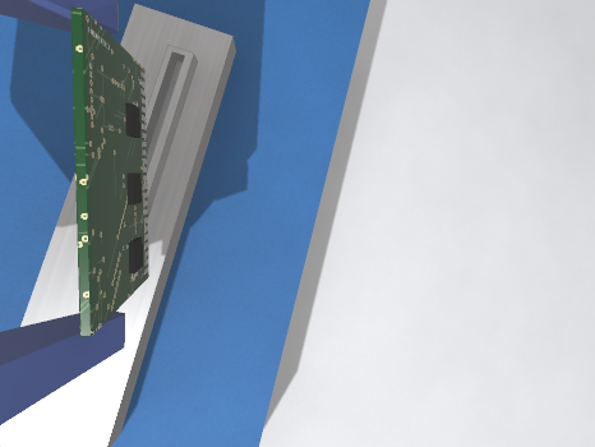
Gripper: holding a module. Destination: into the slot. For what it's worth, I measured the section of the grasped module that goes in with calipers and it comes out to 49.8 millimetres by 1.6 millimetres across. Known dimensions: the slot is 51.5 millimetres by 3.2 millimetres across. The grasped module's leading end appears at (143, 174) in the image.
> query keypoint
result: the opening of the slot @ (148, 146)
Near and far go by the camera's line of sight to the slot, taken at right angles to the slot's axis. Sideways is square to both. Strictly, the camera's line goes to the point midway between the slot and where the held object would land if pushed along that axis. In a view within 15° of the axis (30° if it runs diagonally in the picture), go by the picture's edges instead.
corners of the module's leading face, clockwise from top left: (137, 71), (145, 71), (149, 274), (141, 274)
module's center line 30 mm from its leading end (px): (97, 175)
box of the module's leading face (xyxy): [137, 71, 149, 274]
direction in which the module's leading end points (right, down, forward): [-0.33, -0.05, 0.94]
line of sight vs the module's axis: 12 deg
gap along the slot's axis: 4 mm
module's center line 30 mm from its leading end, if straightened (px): (85, 149)
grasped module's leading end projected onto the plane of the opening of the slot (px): (148, 176)

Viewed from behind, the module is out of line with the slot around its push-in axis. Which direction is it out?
Counterclockwise

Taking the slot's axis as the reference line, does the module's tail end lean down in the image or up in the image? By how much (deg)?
down, 5 deg

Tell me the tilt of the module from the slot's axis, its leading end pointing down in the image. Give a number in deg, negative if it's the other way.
-5

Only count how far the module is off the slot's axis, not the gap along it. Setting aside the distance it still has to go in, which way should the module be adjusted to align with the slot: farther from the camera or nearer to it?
Farther

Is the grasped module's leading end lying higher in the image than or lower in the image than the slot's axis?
lower

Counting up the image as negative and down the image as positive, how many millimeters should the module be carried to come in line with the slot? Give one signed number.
-6 mm

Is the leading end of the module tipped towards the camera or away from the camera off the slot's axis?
away
